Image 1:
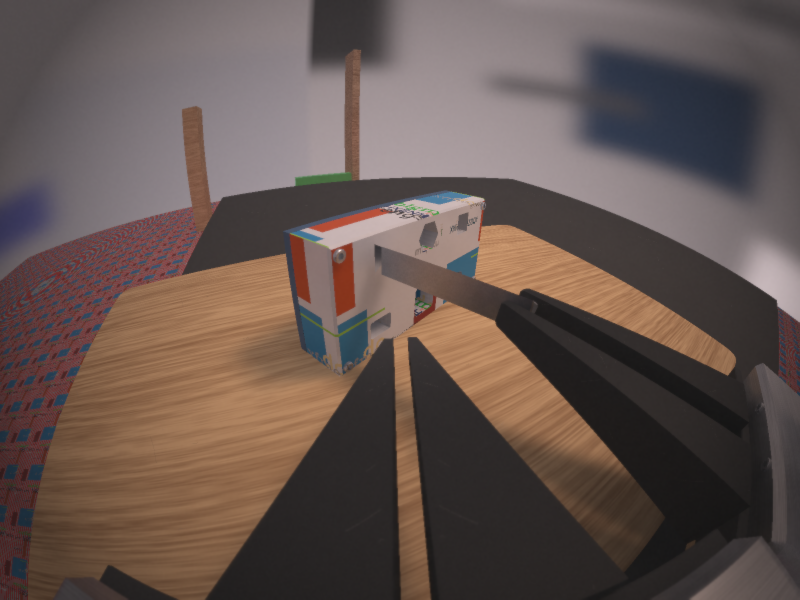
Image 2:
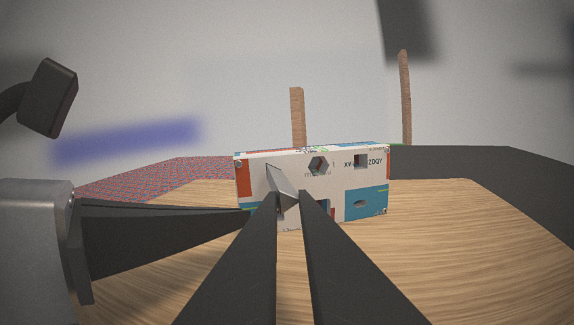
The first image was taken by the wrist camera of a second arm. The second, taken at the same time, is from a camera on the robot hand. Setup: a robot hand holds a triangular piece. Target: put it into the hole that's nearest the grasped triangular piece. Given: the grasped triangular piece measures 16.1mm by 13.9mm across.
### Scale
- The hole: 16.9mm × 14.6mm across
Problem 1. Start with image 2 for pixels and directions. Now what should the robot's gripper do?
It's lined up and straight, so guide it straight in.
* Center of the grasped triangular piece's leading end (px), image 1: (386, 257)
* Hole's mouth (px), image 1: (380, 256)
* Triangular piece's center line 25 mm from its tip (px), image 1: (424, 271)
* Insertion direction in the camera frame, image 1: [-0.77, -0.34, 0.54]
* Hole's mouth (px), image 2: (271, 170)
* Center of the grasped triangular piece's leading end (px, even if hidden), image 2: (272, 171)
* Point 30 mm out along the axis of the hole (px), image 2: (275, 178)
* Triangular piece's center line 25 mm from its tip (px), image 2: (275, 178)
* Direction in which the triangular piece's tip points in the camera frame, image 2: [-0.17, -0.18, 0.97]
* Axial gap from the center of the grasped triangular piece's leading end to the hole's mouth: 4 mm
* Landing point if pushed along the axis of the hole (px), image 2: (271, 170)
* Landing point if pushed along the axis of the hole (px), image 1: (381, 256)

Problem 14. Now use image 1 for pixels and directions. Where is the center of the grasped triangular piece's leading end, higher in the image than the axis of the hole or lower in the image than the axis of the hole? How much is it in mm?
0 mm

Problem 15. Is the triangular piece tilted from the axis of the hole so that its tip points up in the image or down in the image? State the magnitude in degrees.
0.1 degrees up
